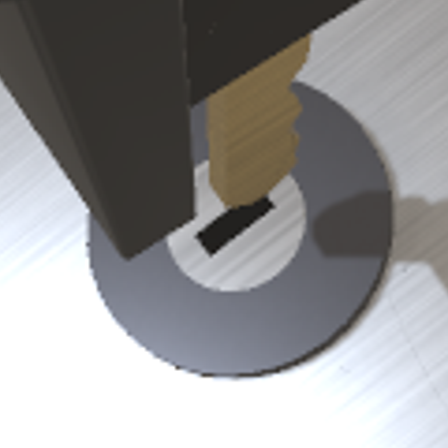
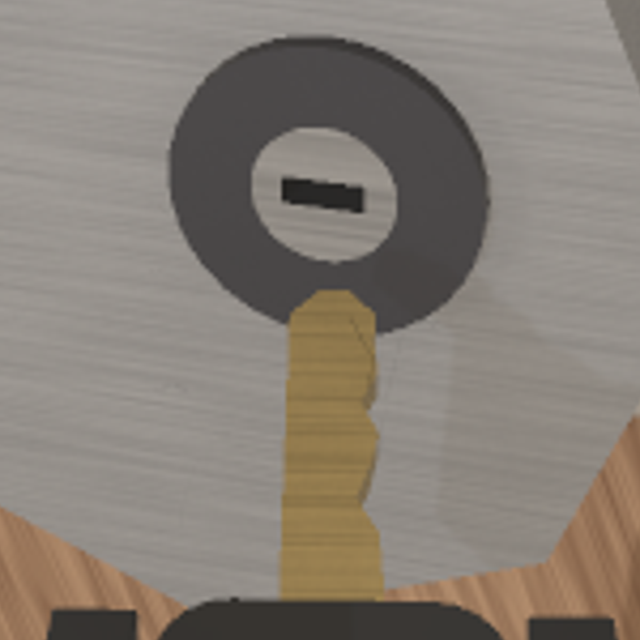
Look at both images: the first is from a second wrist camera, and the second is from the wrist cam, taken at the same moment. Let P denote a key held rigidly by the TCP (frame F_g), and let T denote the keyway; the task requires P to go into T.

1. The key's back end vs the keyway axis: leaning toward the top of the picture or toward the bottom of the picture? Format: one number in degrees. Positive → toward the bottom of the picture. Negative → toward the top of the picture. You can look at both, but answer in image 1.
-1

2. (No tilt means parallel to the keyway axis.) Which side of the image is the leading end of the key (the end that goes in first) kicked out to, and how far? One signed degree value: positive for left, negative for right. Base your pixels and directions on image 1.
15°

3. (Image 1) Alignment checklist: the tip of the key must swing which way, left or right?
right

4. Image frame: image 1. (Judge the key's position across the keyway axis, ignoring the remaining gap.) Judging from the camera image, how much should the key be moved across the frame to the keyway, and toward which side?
5 mm toward the left

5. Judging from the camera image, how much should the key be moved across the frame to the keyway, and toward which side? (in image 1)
5 mm toward the left
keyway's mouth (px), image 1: [234, 221]
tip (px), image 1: [254, 185]
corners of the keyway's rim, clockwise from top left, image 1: [194, 235], [259, 185], [275, 206], [210, 257]
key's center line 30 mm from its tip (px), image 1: [259, 40]
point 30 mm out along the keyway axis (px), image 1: [135, 110]
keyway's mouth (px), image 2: [323, 194]
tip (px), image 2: [334, 301]
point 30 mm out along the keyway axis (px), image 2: [230, 410]
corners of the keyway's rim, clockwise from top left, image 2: [282, 176], [365, 186], [365, 213], [282, 202]
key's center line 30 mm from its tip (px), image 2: [332, 608]
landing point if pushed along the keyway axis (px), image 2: [362, 228]
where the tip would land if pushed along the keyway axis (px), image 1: [282, 221]

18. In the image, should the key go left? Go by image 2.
Yes
